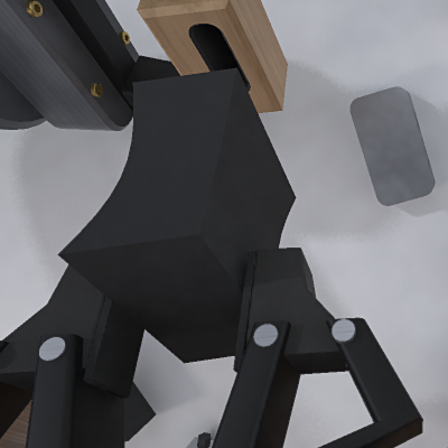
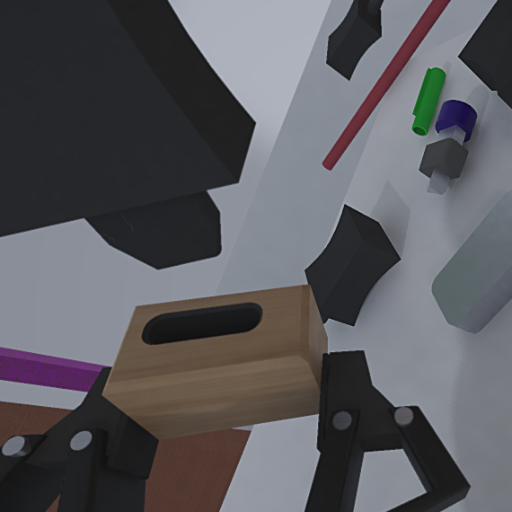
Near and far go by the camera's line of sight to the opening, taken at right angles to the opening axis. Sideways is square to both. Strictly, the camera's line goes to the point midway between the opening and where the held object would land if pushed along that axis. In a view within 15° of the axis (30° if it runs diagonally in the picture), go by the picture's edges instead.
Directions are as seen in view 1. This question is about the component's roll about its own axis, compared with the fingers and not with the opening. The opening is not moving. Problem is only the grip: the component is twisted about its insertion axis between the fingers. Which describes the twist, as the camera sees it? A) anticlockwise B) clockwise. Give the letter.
A
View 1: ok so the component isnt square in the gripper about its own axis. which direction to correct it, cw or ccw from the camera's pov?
cw
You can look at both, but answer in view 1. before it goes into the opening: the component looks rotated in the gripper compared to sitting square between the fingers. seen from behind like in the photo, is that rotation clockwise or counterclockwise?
counterclockwise
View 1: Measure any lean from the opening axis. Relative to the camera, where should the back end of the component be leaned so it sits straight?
Away from the camera
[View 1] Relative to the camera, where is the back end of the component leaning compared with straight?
Toward the camera
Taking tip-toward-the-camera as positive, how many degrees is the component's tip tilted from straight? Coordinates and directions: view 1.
-8 degrees
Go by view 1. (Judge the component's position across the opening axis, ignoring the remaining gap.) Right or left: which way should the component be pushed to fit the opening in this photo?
It should be pushed to the left.
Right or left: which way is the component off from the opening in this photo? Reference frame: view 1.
It's off to the right.
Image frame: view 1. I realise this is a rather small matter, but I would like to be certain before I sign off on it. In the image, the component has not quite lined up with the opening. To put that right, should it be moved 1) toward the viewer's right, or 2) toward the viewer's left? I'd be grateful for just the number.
2
